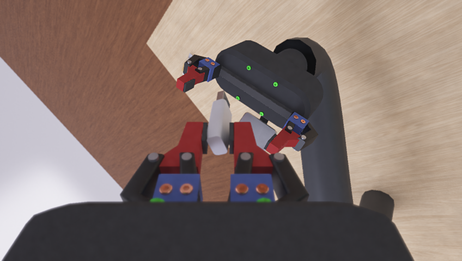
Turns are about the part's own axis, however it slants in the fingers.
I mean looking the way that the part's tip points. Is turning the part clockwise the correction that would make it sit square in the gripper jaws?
yes
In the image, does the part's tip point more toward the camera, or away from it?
away
